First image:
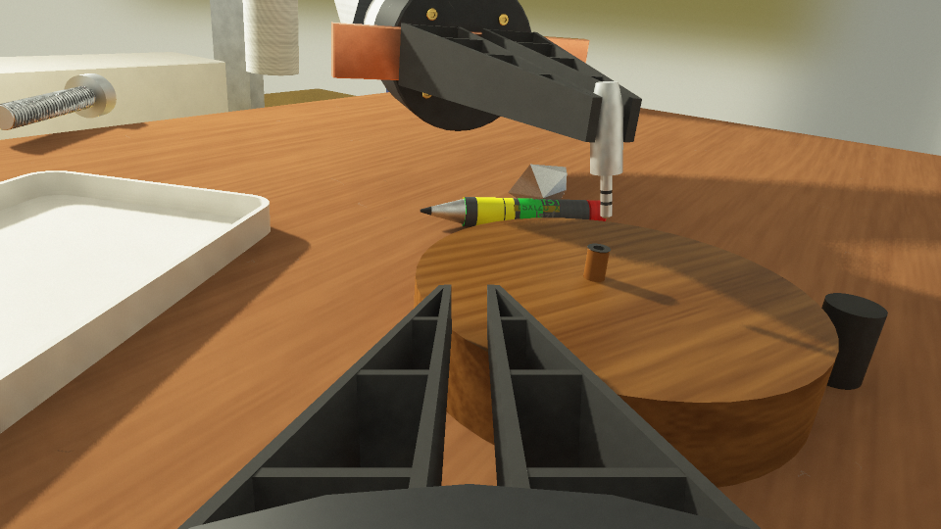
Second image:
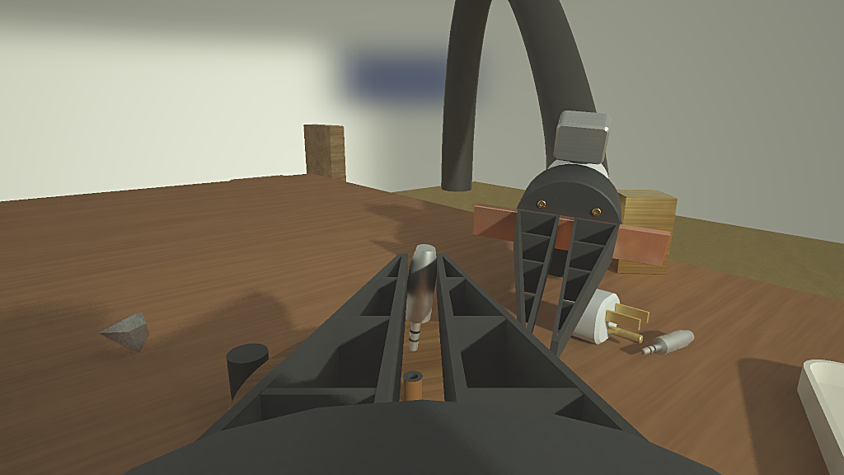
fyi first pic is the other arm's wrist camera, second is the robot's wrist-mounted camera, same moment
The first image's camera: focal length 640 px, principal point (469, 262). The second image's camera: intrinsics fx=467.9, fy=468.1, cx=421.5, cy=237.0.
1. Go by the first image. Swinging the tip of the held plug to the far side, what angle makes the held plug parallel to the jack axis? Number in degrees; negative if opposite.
0.8
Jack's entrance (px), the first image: (599, 247)
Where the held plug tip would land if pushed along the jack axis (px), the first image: (600, 248)
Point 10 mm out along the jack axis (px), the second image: (412, 351)
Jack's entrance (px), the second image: (412, 376)
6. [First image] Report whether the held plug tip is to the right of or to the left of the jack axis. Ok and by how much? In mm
Right, 1 mm
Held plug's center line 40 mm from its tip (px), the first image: (606, 82)
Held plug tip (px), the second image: (412, 349)
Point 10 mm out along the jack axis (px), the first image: (604, 217)
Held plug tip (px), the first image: (606, 217)
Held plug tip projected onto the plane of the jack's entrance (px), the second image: (412, 375)
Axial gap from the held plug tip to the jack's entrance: 11 mm
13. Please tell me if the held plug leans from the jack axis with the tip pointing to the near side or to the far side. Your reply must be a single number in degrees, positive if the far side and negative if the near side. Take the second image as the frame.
5.7
